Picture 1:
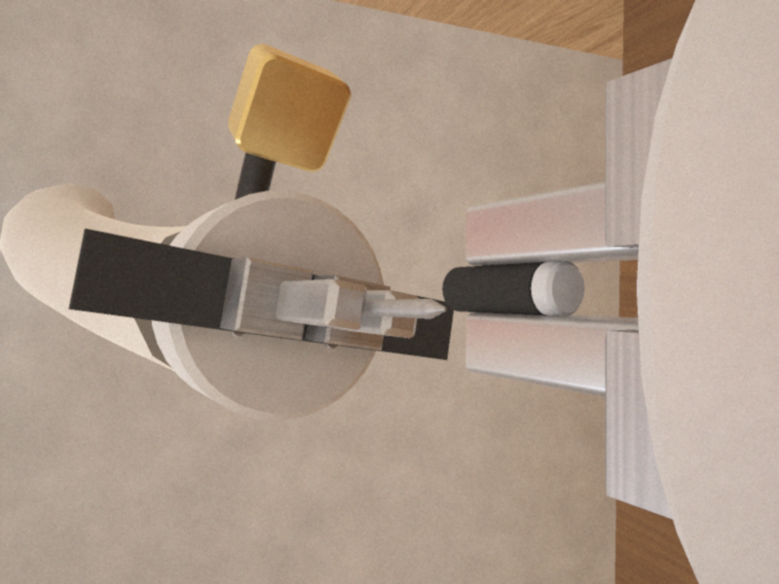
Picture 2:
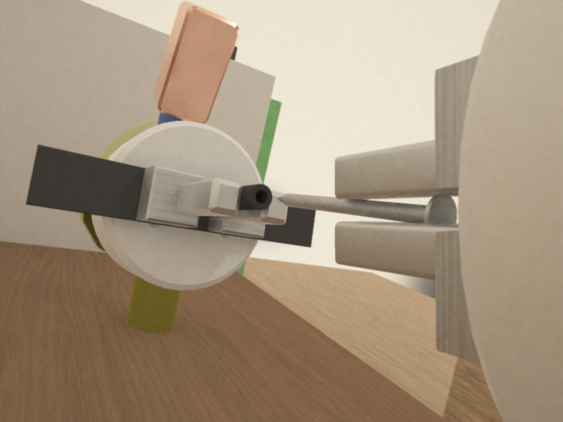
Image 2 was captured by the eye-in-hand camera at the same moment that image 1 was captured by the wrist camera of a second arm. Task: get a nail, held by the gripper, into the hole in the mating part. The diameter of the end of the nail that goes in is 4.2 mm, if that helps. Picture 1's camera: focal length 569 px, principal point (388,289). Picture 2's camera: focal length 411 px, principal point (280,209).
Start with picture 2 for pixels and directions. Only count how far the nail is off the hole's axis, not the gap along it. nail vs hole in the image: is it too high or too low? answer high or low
low
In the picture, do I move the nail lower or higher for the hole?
Move it higher in the picture.
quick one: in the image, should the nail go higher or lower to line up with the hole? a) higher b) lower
a
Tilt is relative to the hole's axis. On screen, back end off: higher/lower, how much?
Lower, 5.1°
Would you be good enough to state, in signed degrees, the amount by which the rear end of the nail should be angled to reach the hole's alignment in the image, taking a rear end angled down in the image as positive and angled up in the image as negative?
-5.1°
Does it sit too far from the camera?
Yes.
